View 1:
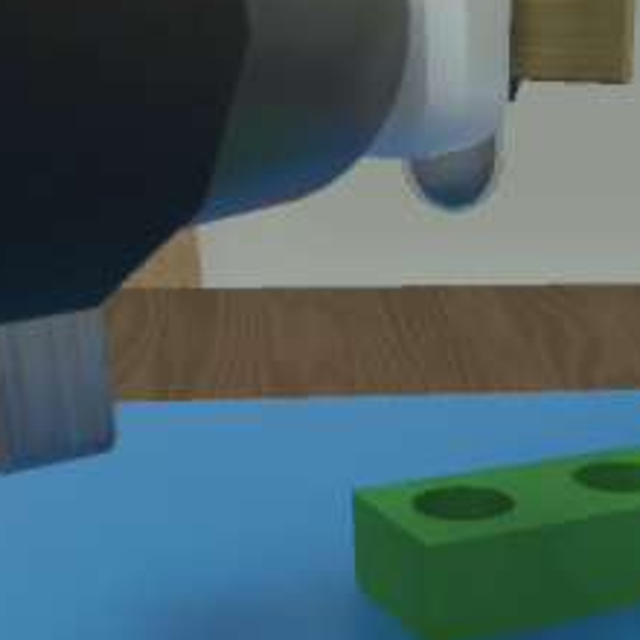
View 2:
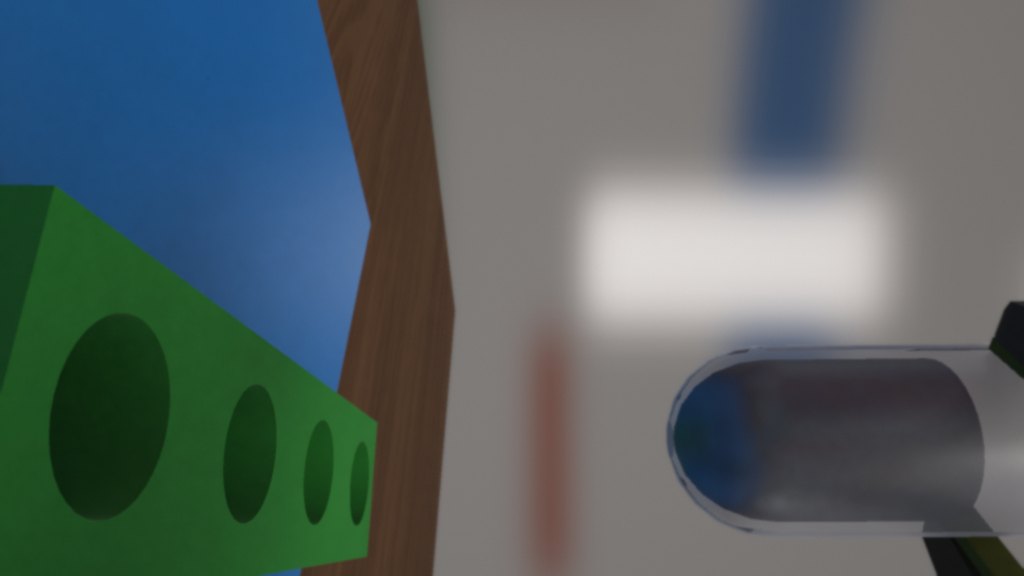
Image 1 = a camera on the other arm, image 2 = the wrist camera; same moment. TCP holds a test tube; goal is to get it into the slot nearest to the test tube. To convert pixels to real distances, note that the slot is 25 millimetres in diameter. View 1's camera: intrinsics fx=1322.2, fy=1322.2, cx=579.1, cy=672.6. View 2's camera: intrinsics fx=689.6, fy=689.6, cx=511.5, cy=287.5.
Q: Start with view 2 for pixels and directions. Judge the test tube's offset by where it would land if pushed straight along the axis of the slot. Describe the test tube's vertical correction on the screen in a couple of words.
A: Move it up
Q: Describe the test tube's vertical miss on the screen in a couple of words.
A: Too far down
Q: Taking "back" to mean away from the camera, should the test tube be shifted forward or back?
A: back
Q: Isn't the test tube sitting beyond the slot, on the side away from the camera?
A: No
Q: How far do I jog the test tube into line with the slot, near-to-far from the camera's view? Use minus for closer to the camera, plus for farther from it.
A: +3.0 mm
